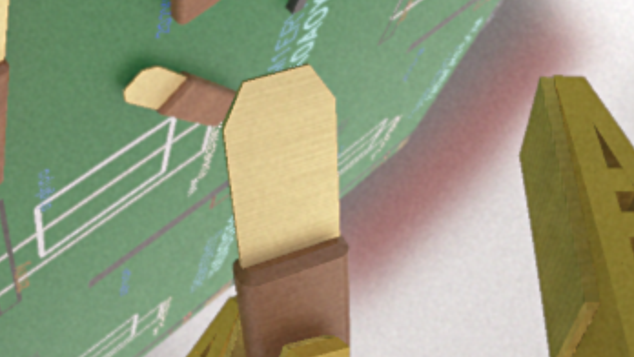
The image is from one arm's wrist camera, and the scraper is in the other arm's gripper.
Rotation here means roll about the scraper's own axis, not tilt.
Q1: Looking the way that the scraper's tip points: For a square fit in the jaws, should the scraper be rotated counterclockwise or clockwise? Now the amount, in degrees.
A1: 18° clockwise
